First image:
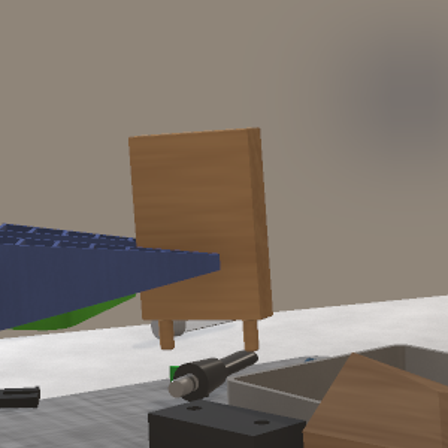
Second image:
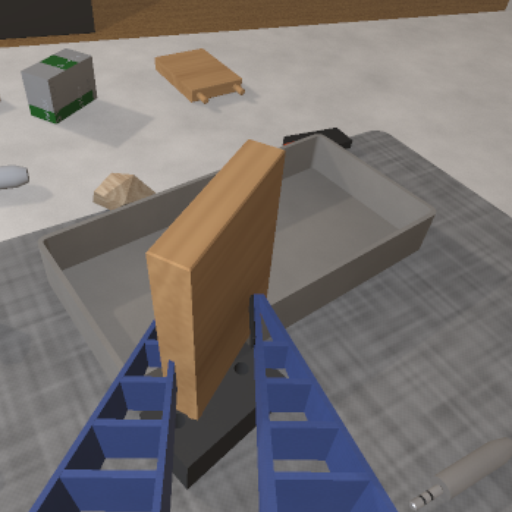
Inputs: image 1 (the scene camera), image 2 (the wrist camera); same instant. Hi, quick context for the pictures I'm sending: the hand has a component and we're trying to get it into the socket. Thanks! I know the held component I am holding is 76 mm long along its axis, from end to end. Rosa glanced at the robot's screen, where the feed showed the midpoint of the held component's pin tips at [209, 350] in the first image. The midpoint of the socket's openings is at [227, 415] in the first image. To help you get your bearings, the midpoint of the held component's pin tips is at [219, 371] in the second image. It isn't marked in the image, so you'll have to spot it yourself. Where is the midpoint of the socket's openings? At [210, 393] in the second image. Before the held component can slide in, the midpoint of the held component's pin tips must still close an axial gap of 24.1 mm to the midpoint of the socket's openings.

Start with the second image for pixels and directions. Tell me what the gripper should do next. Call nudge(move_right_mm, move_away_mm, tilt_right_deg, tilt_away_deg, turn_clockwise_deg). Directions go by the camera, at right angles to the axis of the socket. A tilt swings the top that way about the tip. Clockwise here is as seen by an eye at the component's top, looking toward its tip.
nudge(-2.5, 5.5, 2, 2, 18)
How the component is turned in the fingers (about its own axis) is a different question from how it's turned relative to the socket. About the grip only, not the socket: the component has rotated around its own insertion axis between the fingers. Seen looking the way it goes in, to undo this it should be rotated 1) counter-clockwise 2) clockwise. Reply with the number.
1
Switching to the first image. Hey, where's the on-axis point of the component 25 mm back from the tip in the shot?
[203, 279]
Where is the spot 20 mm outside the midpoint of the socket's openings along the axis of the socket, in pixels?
[225, 359]
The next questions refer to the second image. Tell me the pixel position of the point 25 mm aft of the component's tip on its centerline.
[220, 328]
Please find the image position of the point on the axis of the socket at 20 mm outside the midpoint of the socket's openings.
[213, 363]
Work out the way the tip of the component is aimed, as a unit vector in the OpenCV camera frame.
[-0.01, 0.68, 0.73]
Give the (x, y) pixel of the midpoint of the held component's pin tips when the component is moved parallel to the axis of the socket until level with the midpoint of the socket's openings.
[216, 407]
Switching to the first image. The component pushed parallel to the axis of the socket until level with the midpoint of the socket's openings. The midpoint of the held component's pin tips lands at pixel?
[211, 417]
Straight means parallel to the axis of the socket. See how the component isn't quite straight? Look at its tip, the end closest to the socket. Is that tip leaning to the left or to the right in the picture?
Right
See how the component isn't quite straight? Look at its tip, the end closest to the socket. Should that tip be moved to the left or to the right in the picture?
Left
